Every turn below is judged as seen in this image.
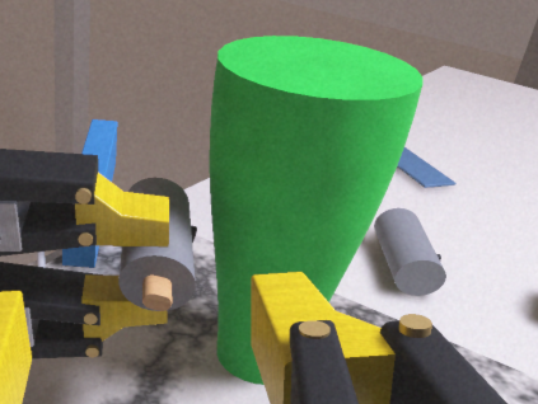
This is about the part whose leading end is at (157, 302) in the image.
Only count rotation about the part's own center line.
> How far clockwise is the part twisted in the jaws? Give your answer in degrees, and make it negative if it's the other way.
16
